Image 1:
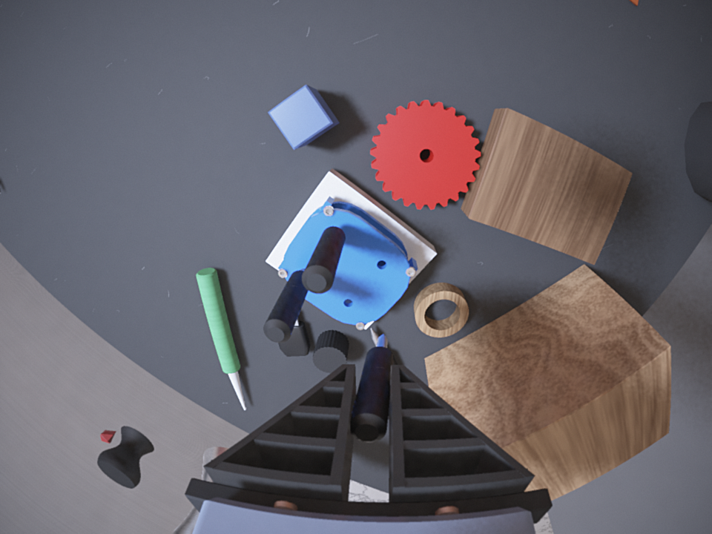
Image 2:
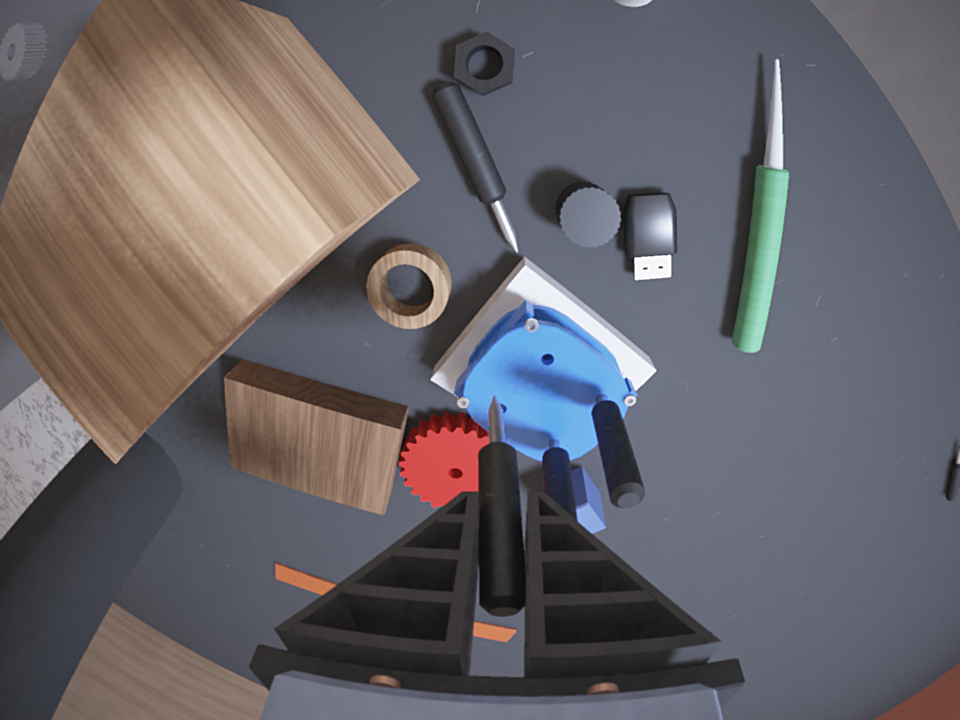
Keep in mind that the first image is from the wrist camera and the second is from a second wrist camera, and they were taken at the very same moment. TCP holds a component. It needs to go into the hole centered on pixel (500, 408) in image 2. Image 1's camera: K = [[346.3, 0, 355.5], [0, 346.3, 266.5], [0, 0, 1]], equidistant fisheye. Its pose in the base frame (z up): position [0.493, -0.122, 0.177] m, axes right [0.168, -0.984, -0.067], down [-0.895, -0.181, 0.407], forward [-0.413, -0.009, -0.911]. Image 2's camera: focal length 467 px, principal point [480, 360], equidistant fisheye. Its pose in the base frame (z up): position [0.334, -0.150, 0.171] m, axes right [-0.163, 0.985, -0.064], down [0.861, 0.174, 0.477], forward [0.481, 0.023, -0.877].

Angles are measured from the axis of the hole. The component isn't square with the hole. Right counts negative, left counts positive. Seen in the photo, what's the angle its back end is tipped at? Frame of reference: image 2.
-4°

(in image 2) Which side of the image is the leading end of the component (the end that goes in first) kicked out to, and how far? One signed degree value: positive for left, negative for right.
4°

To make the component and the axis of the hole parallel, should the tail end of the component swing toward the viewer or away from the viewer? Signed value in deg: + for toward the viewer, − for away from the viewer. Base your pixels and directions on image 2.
+11

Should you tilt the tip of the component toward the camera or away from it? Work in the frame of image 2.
away

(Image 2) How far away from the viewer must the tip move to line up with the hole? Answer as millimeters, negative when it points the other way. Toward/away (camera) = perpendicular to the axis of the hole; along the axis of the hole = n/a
+22

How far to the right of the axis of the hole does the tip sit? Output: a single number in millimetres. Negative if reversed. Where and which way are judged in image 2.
-2

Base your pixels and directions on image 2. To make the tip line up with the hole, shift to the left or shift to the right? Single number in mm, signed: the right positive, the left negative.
+2
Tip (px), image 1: [383, 334]
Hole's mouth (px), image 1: [381, 264]
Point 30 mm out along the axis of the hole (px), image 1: [381, 296]
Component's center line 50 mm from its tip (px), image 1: [372, 400]
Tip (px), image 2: [494, 395]
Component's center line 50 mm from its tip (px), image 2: [501, 547]
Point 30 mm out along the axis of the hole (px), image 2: [497, 462]
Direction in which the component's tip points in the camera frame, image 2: [-0.01, -0.64, 0.77]
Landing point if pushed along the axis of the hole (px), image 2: [497, 356]
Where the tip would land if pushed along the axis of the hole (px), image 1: [383, 305]
